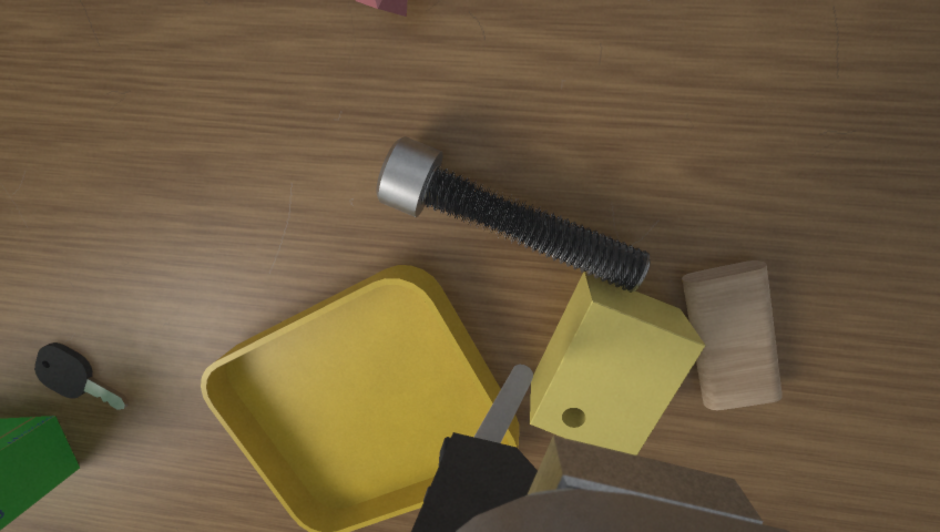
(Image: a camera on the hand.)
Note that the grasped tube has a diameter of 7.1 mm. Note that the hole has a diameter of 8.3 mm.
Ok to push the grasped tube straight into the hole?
Not yet. Swing the grasped tube's back end 16.3° right and 5.1° toward the camera, pivoting on its tip. Shift the grasped tube 0.0166 m right and 0.0227 m away from the camera. Then slide it straight in.
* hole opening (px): (573, 417)
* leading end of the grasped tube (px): (522, 373)
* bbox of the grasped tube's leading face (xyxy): [512, 364, 533, 382]
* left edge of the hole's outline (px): (561, 417)
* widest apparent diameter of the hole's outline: 24 px
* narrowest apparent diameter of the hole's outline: 20 px
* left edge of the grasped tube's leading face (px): (512, 371)
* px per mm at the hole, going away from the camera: 2.4
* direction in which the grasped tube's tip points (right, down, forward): [0.40, -0.39, 0.83]

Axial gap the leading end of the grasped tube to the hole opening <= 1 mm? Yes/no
no
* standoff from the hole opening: 0.0083 m
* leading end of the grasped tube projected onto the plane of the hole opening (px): (523, 360)
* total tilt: 17.0°
